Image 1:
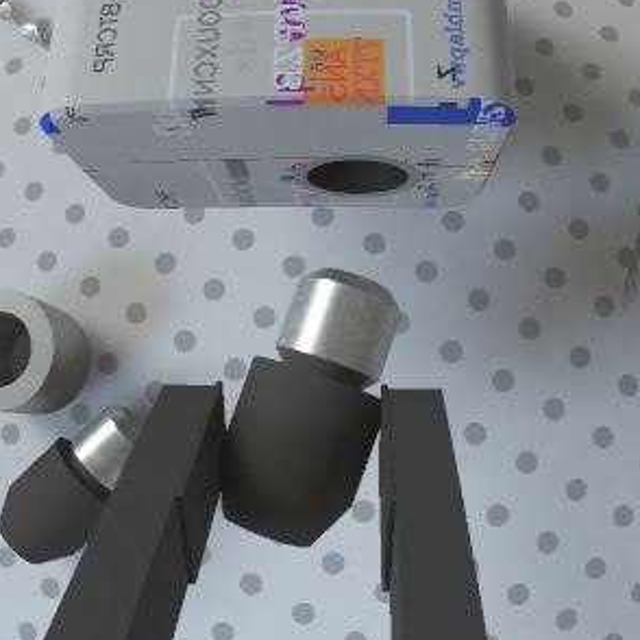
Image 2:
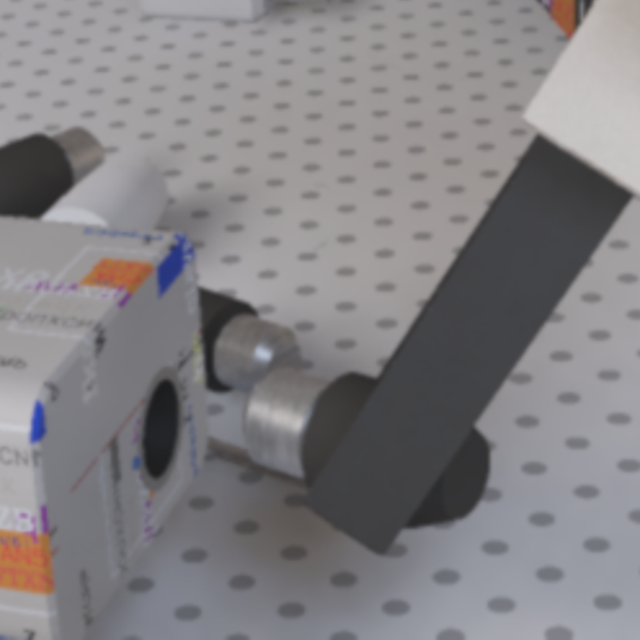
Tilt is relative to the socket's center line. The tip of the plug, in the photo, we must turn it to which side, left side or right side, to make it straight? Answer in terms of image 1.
left
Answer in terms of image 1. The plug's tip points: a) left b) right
b
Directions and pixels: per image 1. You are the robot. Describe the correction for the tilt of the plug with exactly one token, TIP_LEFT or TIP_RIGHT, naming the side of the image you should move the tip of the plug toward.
TIP_LEFT
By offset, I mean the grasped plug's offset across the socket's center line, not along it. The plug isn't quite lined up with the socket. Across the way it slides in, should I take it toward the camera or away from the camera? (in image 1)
away
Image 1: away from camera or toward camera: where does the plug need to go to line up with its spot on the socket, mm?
away from camera, 4.9 mm
